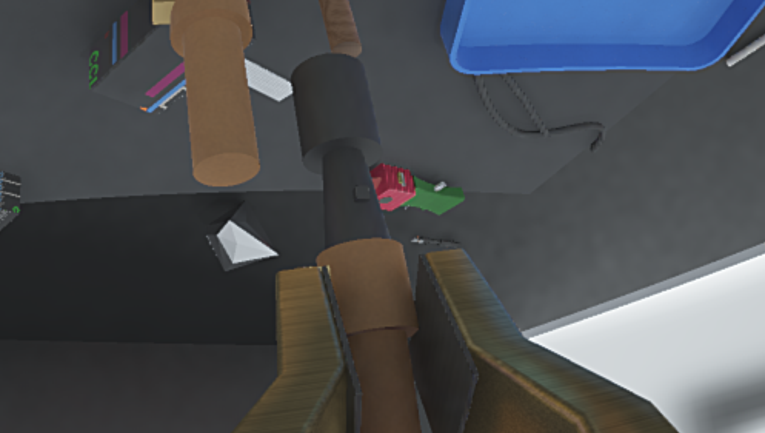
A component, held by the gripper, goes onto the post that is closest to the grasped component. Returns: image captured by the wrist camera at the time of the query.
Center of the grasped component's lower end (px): (327, 74)
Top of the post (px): (346, 51)
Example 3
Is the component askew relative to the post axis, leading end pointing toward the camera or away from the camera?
Toward
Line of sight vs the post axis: 51°
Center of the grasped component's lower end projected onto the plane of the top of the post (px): (323, 55)
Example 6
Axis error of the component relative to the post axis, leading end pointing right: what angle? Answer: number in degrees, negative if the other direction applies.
2
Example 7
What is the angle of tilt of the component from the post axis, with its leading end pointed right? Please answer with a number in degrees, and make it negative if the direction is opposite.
2
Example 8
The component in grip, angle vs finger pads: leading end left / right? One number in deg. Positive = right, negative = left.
1
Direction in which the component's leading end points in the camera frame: [-0.12, -0.97, 0.21]
